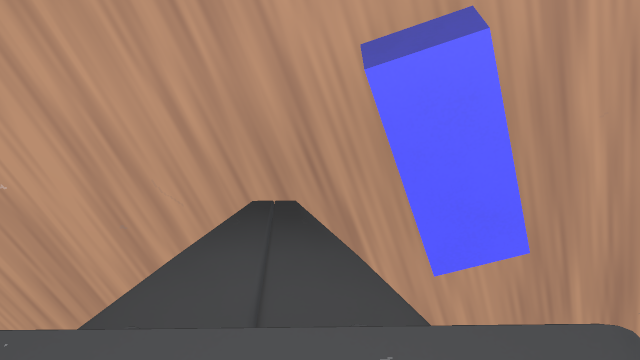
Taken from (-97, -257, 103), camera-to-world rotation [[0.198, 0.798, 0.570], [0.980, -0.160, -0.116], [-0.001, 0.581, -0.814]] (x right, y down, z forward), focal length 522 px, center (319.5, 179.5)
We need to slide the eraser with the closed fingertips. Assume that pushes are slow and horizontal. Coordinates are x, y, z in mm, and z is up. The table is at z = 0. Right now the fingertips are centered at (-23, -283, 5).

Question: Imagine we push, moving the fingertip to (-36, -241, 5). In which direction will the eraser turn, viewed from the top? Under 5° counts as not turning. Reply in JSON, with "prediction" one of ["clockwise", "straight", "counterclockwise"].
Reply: {"prediction": "clockwise"}

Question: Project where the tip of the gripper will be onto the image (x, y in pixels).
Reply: (450, 125)

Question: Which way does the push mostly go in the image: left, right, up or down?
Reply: right

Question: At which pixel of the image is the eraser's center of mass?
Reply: (451, 156)

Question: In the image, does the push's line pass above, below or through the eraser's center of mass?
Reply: Above it
